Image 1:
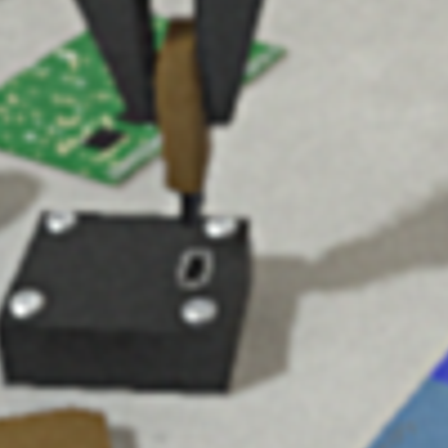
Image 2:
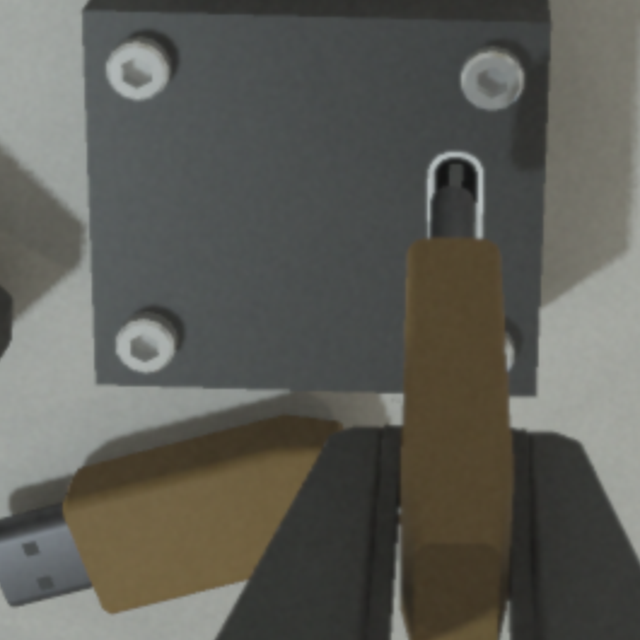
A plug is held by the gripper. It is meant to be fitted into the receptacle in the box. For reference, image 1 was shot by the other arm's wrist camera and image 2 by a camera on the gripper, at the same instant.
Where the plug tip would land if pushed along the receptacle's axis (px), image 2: [453, 177]
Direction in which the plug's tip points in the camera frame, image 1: [0.00, 0.74, 0.68]
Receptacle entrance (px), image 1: [195, 268]
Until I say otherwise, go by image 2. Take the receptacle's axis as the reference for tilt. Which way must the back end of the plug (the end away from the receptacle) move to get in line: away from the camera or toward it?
Toward it
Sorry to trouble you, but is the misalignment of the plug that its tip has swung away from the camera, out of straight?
No
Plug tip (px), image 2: [451, 234]
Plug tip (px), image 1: [193, 212]
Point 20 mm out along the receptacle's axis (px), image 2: [451, 315]
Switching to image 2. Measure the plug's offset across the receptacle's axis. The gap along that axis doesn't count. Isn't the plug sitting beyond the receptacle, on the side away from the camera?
No
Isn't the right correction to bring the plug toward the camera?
No
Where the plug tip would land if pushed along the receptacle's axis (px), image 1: [196, 259]
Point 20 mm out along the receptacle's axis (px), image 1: [188, 184]
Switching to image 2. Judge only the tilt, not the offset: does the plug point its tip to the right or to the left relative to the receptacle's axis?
Left
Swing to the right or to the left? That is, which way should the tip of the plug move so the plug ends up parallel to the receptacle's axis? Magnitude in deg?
Right, 2 deg
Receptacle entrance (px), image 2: [455, 207]
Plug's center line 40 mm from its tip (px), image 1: [180, 43]
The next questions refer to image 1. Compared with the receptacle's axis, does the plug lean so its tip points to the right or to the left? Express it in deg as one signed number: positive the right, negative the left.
0
